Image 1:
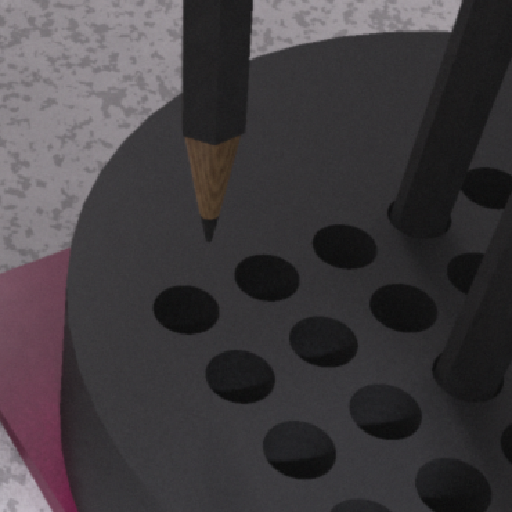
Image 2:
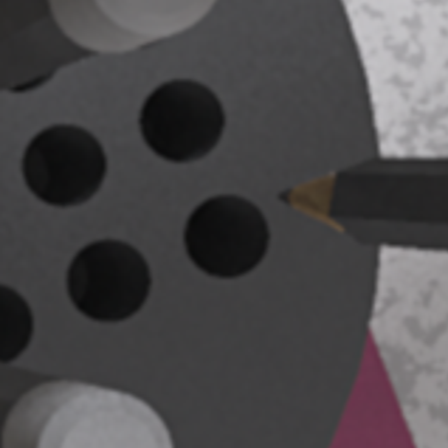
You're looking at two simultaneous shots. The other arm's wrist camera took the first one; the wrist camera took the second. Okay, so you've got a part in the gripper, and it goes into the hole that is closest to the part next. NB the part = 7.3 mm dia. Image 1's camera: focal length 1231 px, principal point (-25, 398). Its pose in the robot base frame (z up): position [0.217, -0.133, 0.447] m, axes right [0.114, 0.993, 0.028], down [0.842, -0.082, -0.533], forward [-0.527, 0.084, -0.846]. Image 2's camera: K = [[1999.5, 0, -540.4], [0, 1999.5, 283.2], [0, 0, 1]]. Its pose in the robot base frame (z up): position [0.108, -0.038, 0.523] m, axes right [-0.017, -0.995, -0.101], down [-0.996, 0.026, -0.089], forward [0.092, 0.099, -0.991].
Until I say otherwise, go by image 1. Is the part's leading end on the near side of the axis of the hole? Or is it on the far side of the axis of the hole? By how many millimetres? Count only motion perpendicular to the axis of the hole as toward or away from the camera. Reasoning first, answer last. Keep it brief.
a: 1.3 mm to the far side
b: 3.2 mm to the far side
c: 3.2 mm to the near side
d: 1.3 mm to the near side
Image 1: leading end at (208, 239), hole at (186, 309)
Image 2: leading end at (281, 196), hole at (226, 236)
Let g be the gap along the axis, d the offset away from image 1's camera, and s the offset to the right in image 1
s ≈ 1.2 mm
In image 1 it looks 8.2 mm out along the axis: 0.68 g + 0.74 d = 8.2
In image 2 it looks -3.4 mm across the axis (down is positive): 0.94 d - 0.34 s = -3.4
Solving: g = 15.5 mm, d = -3.2 mm
Answer: c

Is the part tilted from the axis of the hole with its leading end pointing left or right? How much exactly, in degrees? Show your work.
Leading end at (208, 239)
20 mm back along its center line: (214, 92)
If it were straight, that would be at (234, 96)
The difference has a component of 20.8 px left
At about 10.08 px/mm, that's 20.8 / 10.08 = 2.1 mm
Its rear end leans asin(2.1 / 20) = 6° that way, so its leading end points right
Answer: right, 6 degrees
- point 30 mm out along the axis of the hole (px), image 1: (218, 118)
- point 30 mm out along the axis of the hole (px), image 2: (343, 233)
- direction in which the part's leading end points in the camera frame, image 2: [-0.03, -0.06, 1.00]
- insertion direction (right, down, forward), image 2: [0.06, -0.01, 1.00]
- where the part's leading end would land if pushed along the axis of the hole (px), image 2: (225, 201)
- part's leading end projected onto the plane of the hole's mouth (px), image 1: (192, 330)
